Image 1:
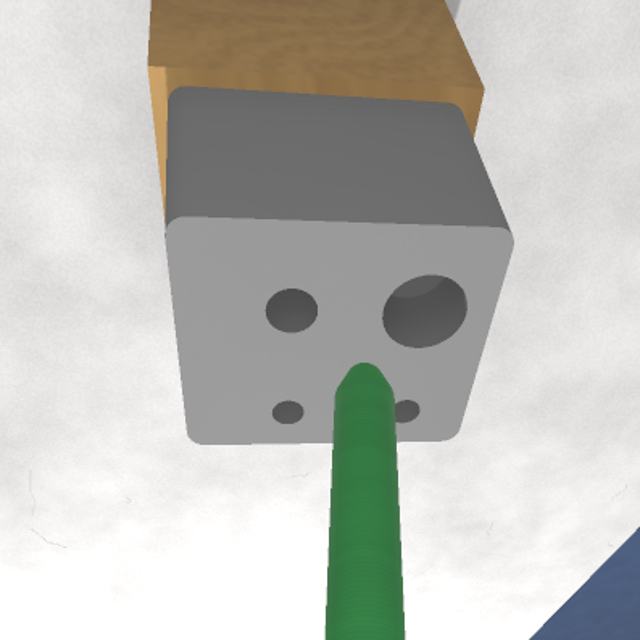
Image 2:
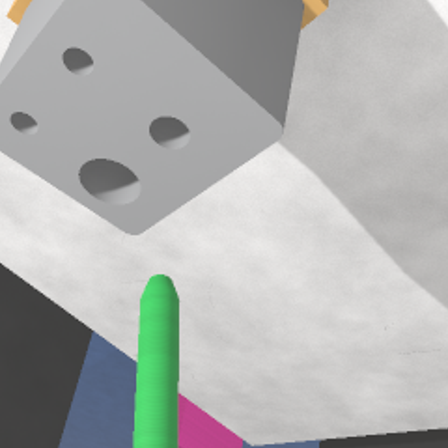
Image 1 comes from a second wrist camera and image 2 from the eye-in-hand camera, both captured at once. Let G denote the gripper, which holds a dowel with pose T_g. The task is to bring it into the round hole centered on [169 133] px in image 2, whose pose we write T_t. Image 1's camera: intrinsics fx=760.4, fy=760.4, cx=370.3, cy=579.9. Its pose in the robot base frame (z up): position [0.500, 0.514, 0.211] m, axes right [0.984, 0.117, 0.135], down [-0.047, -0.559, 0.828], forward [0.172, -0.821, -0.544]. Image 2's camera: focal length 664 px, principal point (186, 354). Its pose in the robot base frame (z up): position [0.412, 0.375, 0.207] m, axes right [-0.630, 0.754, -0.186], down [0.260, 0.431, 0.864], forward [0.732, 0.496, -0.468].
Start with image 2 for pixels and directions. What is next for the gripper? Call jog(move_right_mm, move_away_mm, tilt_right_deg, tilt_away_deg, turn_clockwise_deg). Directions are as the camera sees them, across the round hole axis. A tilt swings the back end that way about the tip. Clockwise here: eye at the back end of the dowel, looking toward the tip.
jog(-6.6, -12.7, -10, 4, 0)
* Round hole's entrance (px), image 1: (291, 311)
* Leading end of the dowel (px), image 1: (364, 378)
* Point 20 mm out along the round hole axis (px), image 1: (301, 386)
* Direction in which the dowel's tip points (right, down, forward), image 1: [-0.01, -0.75, 0.66]
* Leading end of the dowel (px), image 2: (160, 281)
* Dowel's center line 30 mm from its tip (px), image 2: (156, 401)
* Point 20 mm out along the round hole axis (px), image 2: (151, 199)
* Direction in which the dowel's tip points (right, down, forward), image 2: [0.00, -0.86, 0.51]
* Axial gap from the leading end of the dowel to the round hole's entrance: 31 mm
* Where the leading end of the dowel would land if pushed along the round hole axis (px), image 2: (186, 178)
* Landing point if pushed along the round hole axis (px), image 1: (340, 253)
